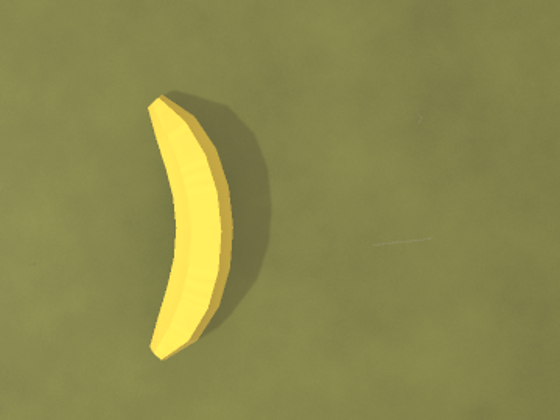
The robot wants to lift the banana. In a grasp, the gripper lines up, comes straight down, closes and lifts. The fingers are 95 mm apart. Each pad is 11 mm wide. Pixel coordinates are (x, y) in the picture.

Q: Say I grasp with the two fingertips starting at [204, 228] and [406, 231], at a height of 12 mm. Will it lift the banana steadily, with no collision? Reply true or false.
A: false
